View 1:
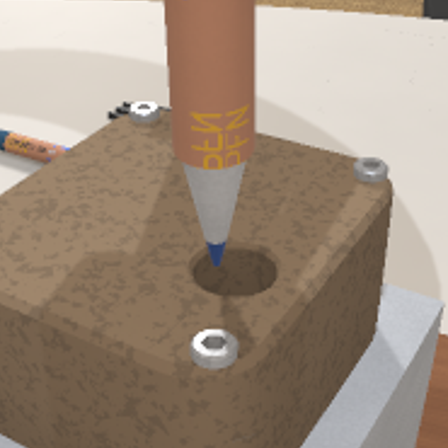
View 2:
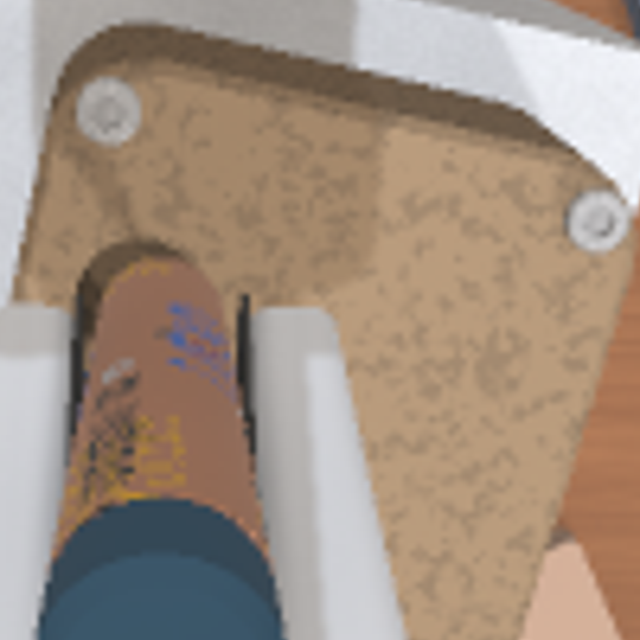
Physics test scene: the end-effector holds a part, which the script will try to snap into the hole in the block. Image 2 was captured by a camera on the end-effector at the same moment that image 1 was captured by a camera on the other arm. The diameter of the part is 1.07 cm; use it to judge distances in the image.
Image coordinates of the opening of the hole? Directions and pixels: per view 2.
(139, 303)
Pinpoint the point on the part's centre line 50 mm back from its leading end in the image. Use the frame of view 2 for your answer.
(161, 390)
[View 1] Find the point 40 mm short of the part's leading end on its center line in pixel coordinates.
(209, 6)
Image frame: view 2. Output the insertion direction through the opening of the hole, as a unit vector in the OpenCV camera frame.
[-0.04, -0.30, 0.95]
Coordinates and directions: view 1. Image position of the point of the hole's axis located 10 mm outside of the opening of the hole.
(235, 210)
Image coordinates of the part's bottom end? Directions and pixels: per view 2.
(161, 283)
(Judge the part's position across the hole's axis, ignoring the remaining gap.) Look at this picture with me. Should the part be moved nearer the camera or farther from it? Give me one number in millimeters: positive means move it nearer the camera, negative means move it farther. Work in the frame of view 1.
-1.7 mm
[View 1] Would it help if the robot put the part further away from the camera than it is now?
Yes
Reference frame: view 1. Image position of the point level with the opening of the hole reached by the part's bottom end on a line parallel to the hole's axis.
(216, 274)
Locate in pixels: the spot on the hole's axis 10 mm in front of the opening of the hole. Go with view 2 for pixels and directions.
(140, 330)
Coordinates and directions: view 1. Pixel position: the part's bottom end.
(216, 263)
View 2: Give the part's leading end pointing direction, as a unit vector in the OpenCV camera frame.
[-0.02, -0.20, 0.98]
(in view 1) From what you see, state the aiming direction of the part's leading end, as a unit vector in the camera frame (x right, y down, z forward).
[0.05, 0.79, 0.61]
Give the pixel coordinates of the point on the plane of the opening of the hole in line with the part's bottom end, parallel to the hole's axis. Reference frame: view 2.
(161, 279)
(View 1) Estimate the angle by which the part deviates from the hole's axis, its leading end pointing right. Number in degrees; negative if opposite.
0
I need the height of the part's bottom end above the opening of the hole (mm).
1.9 mm
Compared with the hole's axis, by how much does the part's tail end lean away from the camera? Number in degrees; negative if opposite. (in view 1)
-6
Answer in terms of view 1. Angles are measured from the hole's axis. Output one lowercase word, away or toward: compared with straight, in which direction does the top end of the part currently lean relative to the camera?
toward
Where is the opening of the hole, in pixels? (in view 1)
(235, 267)
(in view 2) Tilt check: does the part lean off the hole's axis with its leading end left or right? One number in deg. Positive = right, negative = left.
1
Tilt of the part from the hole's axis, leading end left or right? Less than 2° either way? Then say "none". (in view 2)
none
